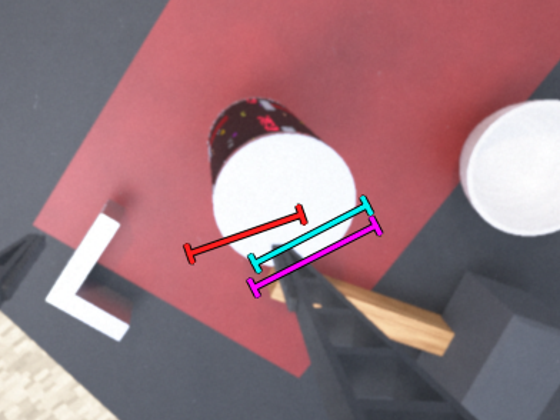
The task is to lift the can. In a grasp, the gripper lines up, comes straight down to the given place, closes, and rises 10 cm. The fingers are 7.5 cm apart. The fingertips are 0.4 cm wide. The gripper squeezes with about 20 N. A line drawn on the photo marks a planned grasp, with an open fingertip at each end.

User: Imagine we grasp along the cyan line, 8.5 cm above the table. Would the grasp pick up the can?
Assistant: No
